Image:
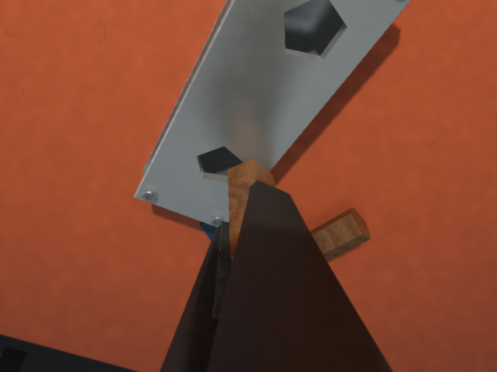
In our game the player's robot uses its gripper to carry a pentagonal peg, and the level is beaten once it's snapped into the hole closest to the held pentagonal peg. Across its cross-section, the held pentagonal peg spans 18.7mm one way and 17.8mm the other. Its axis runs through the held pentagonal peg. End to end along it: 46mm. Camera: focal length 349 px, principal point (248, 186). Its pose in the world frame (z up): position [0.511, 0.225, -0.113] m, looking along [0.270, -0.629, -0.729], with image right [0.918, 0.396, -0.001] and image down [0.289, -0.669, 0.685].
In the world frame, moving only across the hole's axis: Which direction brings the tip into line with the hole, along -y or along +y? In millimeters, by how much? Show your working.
Move right ≈ -11.9 mm, along [0.94, 0.34, 0.00]
Move farther from the camera ≈ -4.4 mm, along [0.34, -0.94, 0.00]
y: -11.9 × 0.34 + -4.4 × -0.94 = 0.1 mm
=> 0.1 mm +y
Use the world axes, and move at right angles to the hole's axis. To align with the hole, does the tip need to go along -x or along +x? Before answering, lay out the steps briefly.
Move right ≈ -11.9 mm, along [0.94, 0.34, 0.00]
Move farther from the camera ≈ -4.4 mm, along [0.34, -0.94, 0.00]
x: -11.9 × 0.94 + -4.4 × 0.34 = -12.7 mm
=> -x
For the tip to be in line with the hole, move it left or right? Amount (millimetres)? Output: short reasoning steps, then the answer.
Tip at (249, 177), hole at (220, 166)
Gap along the axis ≈ 1.1 mm
Pushed straight in, it lands at (249, 175)
Its miss has a component of 29.5 px right
Scale that way ≈ 2.47 px/mm
Offset = 29.5 / 2.47 = 11.9 mm
=> 11.9 mm left
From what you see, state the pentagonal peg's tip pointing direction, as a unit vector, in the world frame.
[-0.02, -0.11, -0.99]
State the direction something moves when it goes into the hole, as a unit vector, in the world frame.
[0.00, 0.00, -1.00]
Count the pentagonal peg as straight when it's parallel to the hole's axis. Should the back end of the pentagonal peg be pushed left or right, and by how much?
Left, 3°
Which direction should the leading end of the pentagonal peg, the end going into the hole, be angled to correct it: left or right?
right
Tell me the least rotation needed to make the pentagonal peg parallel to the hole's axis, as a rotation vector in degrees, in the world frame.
[7, -1, 0]
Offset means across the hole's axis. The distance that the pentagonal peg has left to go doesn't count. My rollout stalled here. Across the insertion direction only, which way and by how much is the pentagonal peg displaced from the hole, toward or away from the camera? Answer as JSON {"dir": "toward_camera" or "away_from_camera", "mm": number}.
{"dir": "away_from_camera", "mm": 4.4}
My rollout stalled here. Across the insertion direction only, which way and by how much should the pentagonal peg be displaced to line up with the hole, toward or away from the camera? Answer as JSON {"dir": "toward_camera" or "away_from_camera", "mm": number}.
{"dir": "toward_camera", "mm": 4.4}
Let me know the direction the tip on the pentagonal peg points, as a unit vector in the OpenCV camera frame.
[-0.06, -0.61, 0.79]
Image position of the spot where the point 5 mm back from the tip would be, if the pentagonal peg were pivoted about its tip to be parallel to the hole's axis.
(249, 185)
